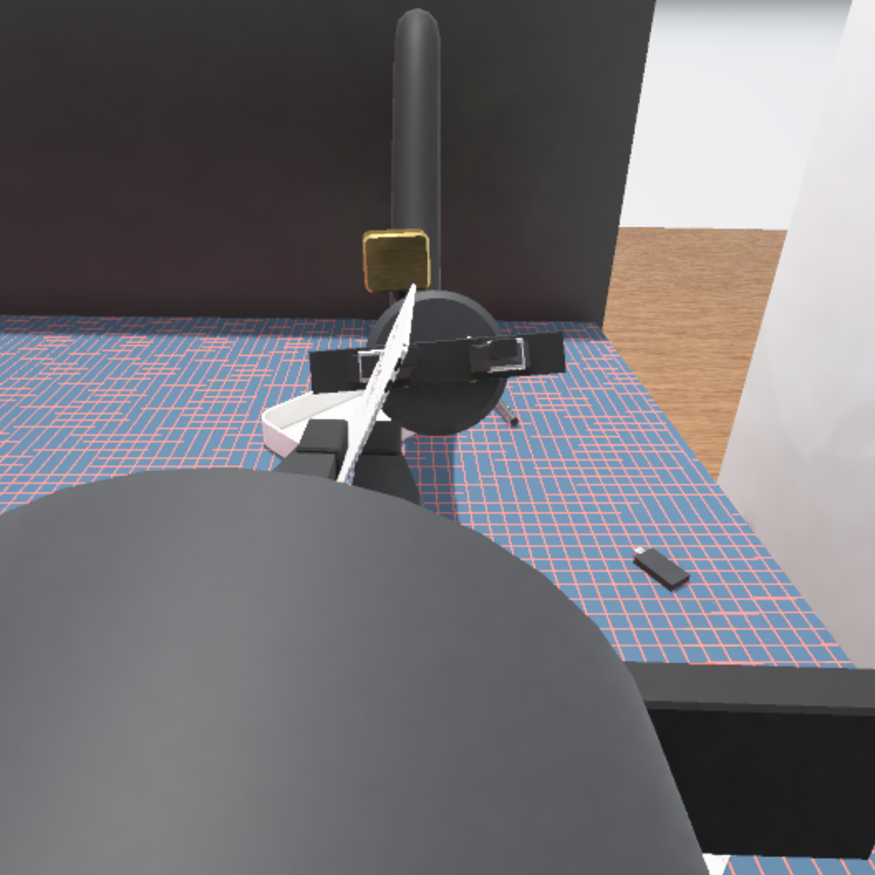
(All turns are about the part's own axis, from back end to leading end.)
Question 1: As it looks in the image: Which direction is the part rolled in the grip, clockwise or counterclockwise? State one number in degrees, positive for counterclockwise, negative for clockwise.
-23
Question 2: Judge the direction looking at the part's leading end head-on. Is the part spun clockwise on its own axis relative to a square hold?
No
